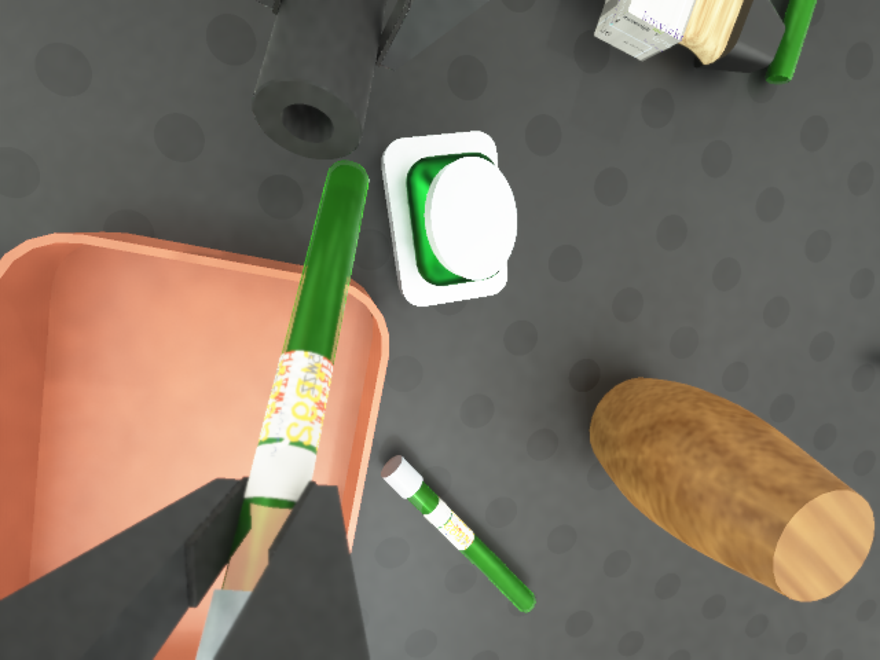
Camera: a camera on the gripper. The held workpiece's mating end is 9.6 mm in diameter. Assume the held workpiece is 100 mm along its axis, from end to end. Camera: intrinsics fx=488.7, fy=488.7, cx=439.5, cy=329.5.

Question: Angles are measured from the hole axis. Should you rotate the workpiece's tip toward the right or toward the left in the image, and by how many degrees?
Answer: Toward the left, 2°

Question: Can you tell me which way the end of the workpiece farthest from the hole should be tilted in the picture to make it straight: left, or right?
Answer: Right

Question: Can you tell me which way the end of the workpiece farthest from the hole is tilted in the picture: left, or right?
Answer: Left

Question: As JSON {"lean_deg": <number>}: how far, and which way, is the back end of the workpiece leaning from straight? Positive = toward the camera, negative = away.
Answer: {"lean_deg": 9}

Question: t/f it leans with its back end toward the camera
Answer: true

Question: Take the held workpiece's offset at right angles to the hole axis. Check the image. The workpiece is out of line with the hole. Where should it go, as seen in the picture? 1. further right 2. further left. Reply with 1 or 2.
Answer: 2

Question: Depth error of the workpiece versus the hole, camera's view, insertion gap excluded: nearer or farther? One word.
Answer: farther

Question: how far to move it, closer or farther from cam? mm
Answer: closer, 8.1 mm

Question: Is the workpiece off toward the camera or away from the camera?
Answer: away from the camera
